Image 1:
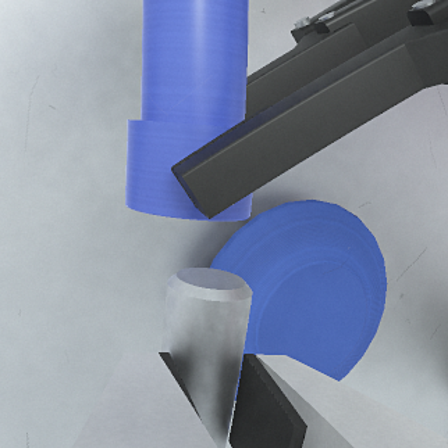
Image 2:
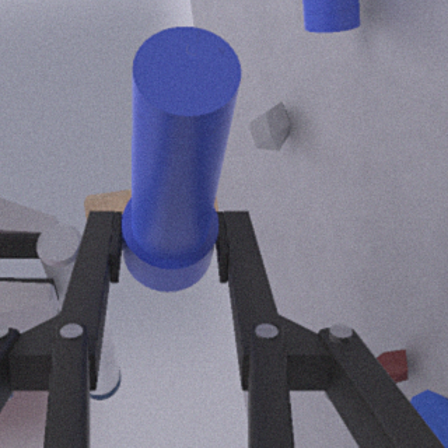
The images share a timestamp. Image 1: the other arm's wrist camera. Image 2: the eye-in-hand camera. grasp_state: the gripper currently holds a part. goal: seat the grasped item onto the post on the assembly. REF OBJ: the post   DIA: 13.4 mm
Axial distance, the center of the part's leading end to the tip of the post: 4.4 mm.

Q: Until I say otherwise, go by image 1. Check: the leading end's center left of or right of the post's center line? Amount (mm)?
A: left, 5.1 mm
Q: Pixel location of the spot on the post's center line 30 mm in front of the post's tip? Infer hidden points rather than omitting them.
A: [226, 81]
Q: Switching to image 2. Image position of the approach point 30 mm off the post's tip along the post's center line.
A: [45, 197]
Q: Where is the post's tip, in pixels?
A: [59, 243]
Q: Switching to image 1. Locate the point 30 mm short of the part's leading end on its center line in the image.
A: [194, 61]
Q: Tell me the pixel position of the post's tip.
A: [210, 278]
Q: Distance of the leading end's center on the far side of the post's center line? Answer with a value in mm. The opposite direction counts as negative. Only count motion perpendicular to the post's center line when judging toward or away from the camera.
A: 30.7
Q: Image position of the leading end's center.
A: [187, 209]
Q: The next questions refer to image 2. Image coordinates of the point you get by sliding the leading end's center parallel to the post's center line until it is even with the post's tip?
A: [167, 254]
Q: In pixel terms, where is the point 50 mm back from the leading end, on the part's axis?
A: [176, 164]
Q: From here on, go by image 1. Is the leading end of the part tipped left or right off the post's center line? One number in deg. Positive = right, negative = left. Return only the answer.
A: 0
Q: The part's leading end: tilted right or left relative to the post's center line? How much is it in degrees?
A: 0°
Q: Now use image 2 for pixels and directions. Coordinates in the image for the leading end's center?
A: [167, 248]
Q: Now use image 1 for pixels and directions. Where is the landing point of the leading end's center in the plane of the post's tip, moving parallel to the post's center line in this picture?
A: [186, 230]
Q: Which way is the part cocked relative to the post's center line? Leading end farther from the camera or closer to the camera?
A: closer
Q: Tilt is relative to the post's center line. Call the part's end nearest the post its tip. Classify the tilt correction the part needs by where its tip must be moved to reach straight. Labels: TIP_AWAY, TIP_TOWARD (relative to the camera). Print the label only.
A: TIP_AWAY
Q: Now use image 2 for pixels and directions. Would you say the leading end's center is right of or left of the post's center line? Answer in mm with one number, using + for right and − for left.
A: 29.7
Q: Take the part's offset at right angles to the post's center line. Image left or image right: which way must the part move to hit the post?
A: Image left
